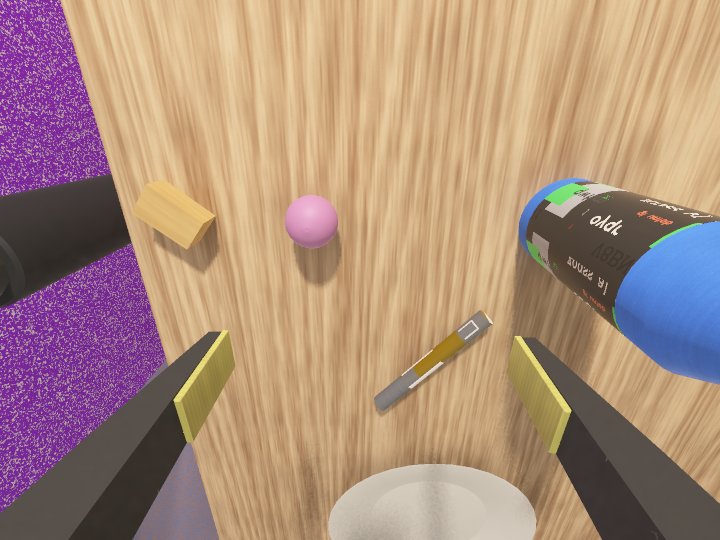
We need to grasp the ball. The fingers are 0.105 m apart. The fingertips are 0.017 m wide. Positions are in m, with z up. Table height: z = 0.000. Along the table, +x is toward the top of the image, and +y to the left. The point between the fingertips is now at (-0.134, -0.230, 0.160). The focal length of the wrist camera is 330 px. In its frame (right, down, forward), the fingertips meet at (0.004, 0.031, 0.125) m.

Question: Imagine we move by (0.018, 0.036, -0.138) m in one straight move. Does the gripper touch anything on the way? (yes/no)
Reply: no

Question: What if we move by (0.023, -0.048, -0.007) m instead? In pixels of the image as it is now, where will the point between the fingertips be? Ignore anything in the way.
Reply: (502, 291)

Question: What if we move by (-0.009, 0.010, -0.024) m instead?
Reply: (347, 334)
